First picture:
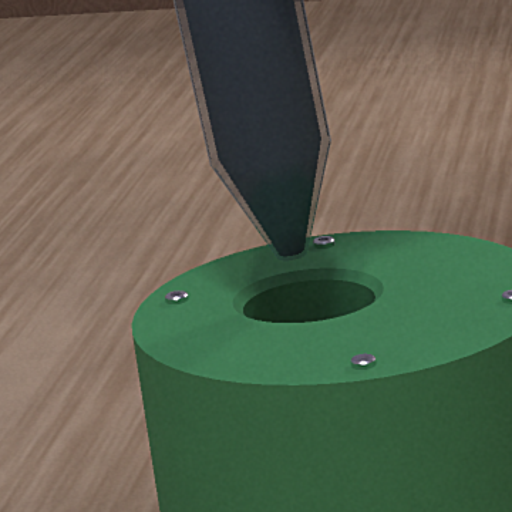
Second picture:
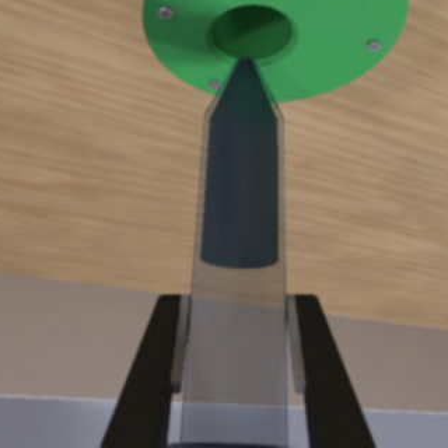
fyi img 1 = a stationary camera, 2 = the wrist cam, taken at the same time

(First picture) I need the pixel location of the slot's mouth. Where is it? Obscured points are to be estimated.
(308, 294)
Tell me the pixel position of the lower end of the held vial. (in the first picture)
(292, 255)
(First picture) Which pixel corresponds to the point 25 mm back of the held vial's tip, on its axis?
(269, 145)
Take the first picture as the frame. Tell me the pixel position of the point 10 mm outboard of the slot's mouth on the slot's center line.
(303, 251)
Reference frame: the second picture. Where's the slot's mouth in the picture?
(251, 38)
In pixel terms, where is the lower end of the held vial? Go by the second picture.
(245, 60)
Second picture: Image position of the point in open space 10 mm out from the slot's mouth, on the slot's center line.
(252, 60)
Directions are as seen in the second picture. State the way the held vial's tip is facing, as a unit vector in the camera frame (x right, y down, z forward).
[0.03, -0.87, 0.50]
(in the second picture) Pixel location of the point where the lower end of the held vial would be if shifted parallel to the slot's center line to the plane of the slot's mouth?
(245, 41)
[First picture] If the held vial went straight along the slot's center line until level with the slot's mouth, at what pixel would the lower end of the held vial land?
(296, 293)
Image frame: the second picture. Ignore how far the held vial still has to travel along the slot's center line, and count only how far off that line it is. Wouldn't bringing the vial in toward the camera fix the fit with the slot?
Yes
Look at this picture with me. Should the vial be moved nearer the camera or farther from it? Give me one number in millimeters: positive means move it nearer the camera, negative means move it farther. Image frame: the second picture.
+1.7 mm
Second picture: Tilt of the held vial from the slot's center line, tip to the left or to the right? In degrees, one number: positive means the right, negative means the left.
3
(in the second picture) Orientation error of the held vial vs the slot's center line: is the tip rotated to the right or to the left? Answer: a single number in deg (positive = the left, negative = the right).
-3
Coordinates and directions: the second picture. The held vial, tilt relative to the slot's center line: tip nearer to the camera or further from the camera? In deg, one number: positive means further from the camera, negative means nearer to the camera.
-4
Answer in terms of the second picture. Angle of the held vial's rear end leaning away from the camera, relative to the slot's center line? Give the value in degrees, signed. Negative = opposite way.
4
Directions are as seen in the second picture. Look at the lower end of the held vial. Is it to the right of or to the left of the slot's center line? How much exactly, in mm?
Left, 2.5 mm
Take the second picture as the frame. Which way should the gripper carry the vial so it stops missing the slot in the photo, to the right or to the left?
It should carry it to the right.
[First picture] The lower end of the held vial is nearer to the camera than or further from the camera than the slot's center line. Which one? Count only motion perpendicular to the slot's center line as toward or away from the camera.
Further
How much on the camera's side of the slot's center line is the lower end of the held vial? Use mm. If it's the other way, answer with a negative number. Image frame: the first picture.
-1.8
